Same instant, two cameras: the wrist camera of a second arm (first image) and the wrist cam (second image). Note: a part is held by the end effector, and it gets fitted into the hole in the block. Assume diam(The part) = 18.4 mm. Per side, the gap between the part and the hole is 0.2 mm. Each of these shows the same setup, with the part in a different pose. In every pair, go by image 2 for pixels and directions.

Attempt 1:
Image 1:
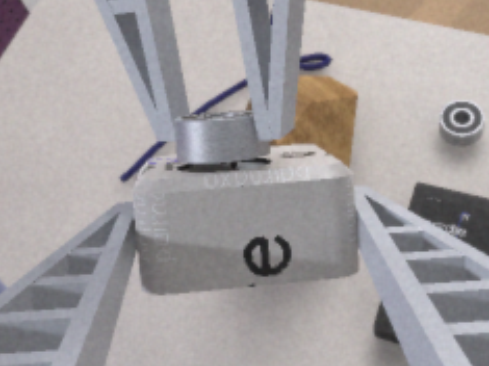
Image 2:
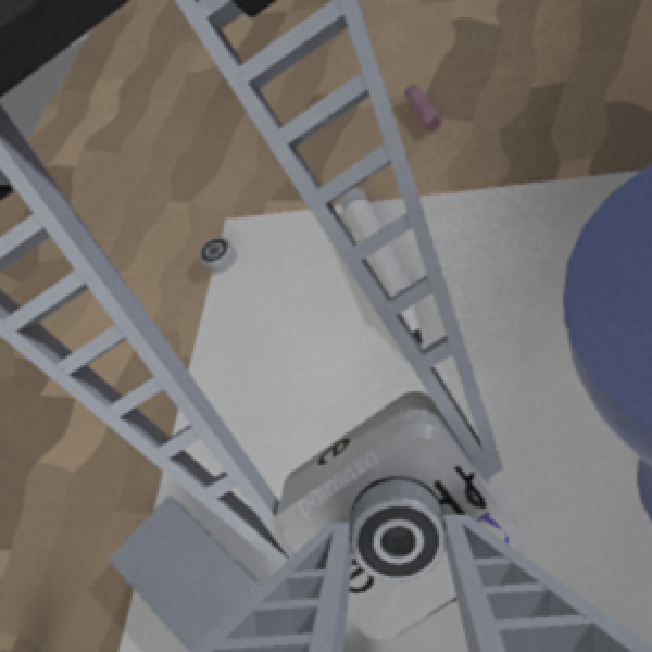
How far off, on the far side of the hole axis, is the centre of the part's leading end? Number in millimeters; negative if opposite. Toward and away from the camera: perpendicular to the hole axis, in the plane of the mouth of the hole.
0
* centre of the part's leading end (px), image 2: [397, 521]
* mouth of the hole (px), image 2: [396, 517]
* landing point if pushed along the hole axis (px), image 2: [396, 517]
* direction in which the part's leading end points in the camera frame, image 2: [-0.05, -0.37, 0.93]

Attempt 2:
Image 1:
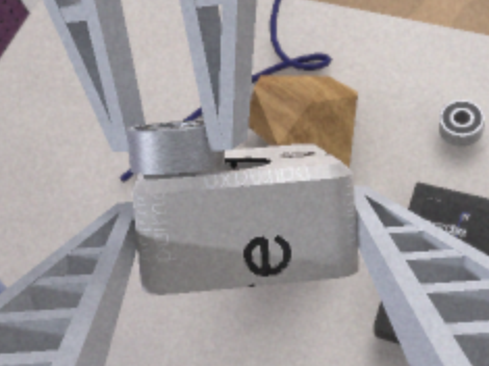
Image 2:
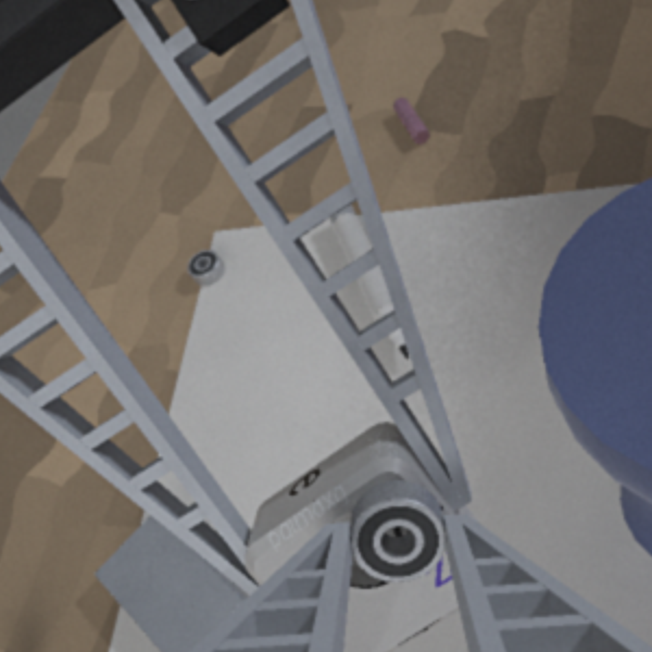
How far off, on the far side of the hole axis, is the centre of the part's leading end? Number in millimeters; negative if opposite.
-7
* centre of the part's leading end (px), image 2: [397, 521]
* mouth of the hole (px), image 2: [365, 549]
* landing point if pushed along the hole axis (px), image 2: [397, 520]
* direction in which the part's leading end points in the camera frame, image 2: [-0.05, -0.37, 0.93]

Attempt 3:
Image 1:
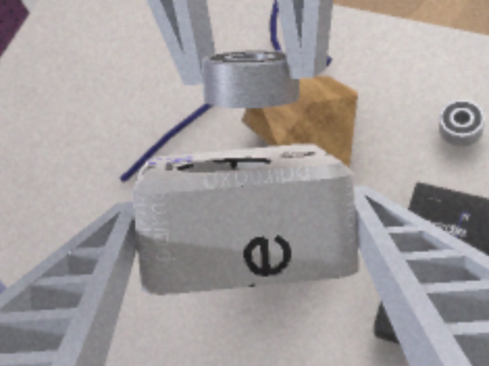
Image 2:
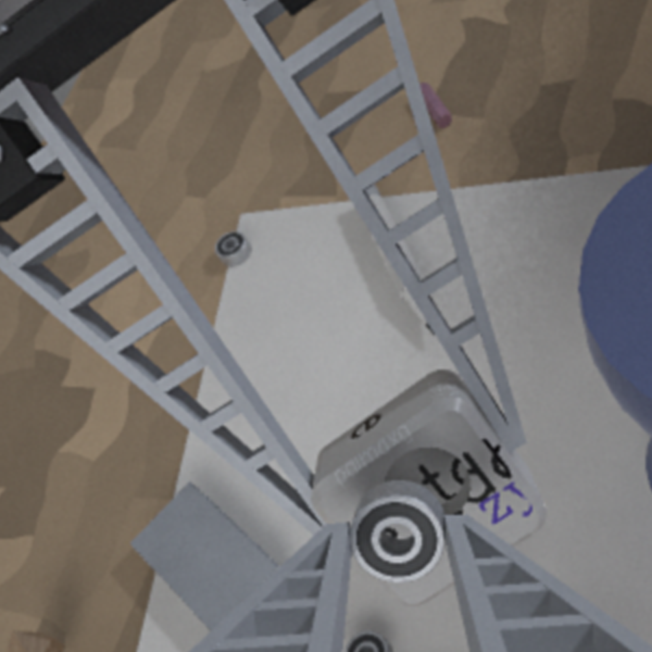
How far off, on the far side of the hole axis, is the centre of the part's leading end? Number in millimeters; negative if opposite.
1
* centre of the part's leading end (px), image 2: [400, 523]
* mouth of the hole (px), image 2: [427, 487]
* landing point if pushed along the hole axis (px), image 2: [398, 494]
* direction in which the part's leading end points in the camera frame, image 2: [0.06, -0.29, 0.96]
